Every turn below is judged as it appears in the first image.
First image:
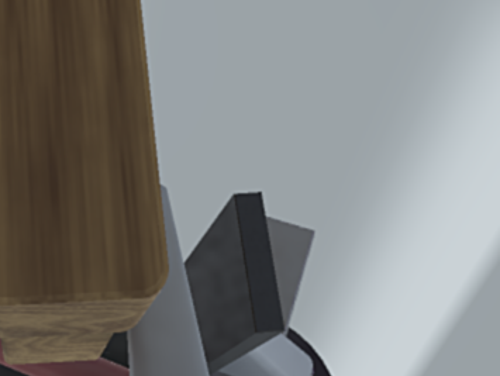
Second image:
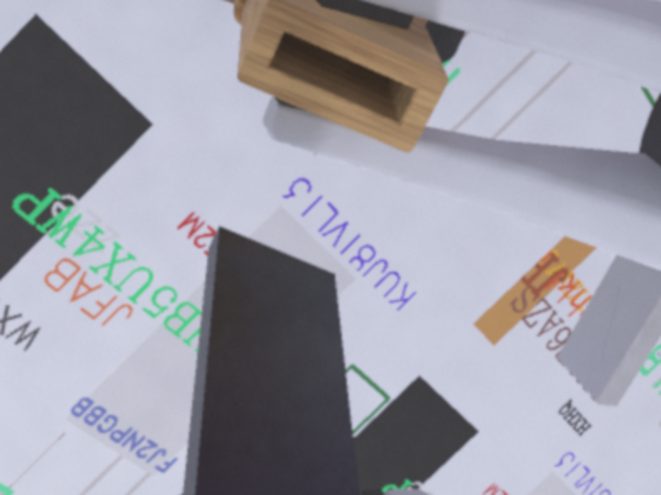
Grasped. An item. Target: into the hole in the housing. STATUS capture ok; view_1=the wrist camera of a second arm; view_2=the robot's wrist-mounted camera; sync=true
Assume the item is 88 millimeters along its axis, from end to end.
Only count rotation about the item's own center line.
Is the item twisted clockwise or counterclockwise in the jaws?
counterclockwise
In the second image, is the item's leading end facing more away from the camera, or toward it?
away
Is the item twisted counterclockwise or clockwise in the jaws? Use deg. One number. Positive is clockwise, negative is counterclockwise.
-25.7
